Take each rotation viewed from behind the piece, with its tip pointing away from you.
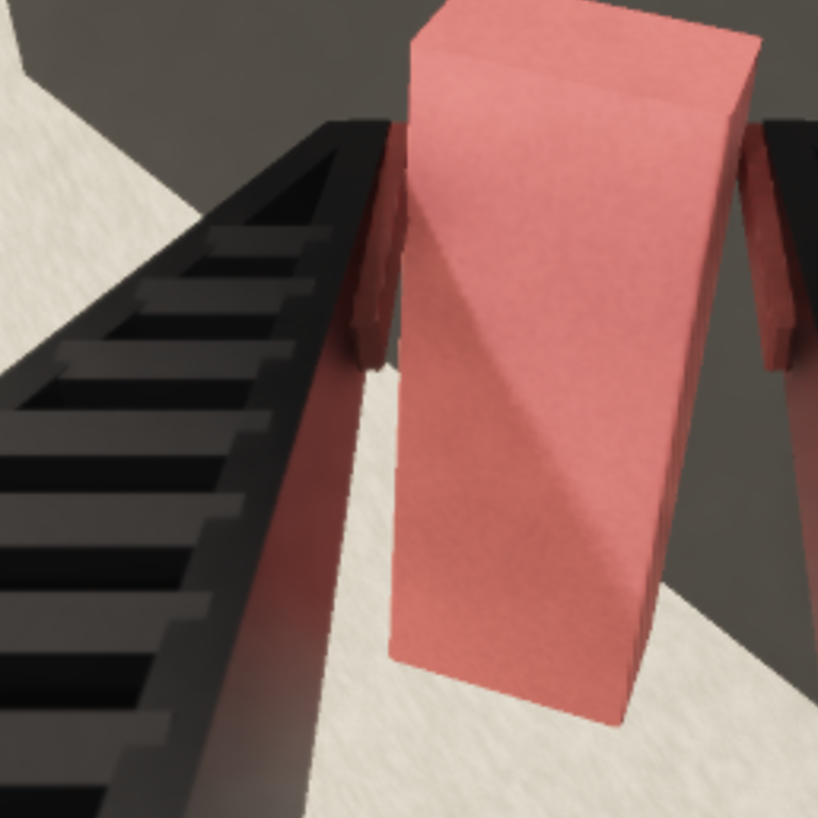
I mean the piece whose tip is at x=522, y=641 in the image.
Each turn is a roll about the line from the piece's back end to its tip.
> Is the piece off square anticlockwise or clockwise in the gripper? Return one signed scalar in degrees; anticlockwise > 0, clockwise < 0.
-16
